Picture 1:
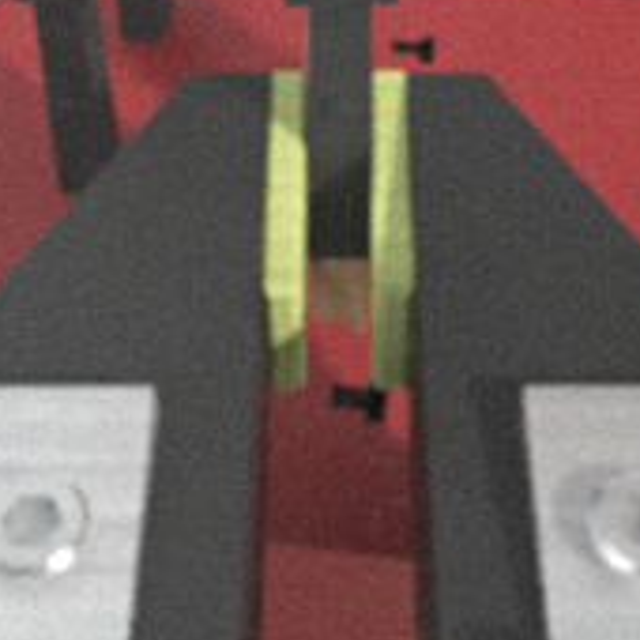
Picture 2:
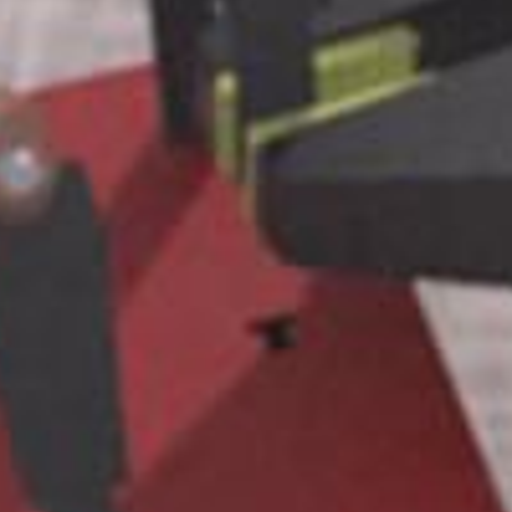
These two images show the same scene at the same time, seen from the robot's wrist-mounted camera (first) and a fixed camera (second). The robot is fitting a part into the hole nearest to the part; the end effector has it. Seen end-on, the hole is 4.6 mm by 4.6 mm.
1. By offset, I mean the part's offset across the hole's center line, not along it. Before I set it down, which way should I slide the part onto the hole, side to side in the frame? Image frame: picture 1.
Right
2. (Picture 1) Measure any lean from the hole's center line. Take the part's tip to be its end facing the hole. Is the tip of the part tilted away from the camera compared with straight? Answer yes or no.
yes
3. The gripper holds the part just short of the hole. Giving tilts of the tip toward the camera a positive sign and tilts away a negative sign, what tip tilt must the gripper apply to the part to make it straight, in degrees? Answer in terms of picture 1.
+2°
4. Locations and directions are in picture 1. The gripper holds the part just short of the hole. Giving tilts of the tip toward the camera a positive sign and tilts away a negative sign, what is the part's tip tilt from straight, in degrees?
-2°
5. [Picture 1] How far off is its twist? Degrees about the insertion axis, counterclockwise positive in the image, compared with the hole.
+9
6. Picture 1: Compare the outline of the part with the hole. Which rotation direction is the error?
Counterclockwise
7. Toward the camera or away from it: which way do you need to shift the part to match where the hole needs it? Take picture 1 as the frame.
Away
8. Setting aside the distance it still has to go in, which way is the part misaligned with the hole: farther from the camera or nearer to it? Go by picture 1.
Nearer
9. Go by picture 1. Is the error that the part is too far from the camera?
No
